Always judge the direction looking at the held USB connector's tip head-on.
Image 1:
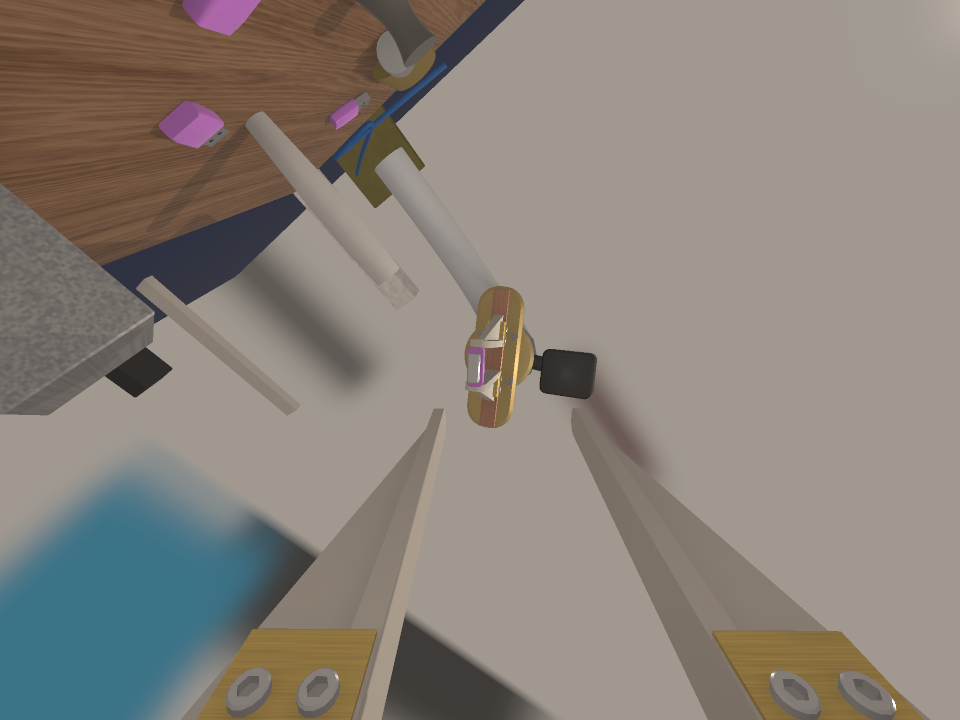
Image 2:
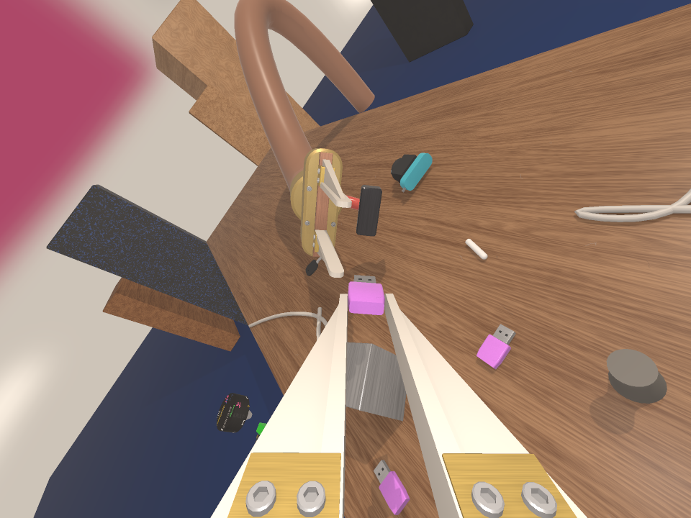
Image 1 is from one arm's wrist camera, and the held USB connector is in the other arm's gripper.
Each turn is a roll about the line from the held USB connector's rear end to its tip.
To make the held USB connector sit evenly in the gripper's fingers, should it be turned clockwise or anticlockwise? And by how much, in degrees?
5° clockwise
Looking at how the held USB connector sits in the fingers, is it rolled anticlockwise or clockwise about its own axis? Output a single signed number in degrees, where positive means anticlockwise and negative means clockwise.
5
